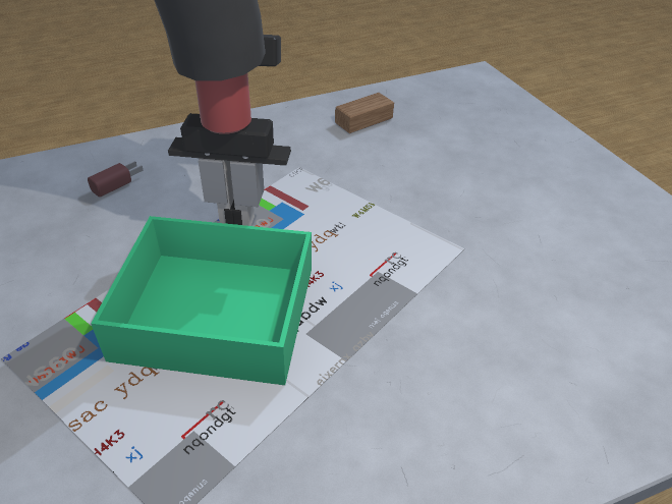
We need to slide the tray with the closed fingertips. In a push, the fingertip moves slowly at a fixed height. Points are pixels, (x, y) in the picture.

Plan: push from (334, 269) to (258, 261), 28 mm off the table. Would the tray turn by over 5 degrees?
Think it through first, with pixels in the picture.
In the picture, it goes mostly left.
The center of mass is at (213, 300). Projected to the push's height, it's at (211, 291).
The push's line passes above the center of mass.
Pushing left, above the center of mass, turns it counterclockwise.
Answer: Yes.
